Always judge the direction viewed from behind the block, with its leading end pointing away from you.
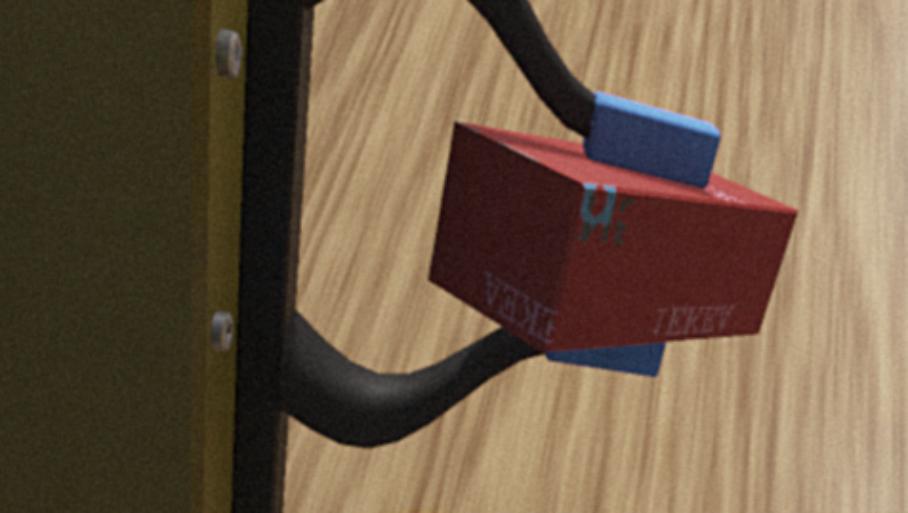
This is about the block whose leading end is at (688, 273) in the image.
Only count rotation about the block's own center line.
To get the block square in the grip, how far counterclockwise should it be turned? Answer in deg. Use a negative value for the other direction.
-3
